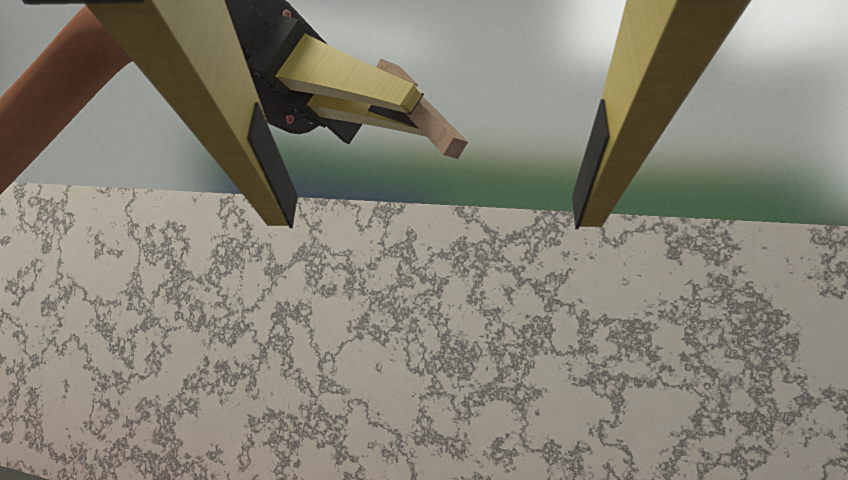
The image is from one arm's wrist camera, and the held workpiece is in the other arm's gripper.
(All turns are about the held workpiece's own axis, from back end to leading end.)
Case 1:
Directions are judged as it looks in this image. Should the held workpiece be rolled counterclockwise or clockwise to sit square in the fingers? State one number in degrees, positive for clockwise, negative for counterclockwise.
23
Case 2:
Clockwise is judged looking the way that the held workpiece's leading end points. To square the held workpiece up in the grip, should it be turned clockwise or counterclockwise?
Counterclockwise
